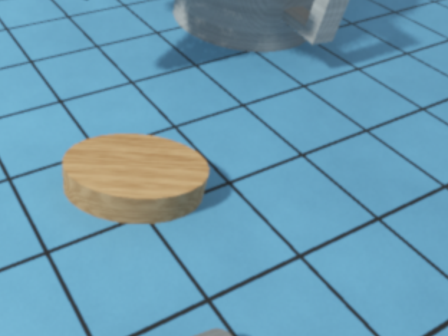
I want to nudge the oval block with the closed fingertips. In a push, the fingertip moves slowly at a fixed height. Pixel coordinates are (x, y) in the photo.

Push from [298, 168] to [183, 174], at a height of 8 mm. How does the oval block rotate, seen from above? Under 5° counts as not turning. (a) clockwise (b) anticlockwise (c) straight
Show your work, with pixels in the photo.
In the photo, it goes mostly left.
The center of mass is at [134, 176].
The push's line passes through the center of mass.
Pushing left, through the center of mass, slides it with almost no turn.
Answer: c
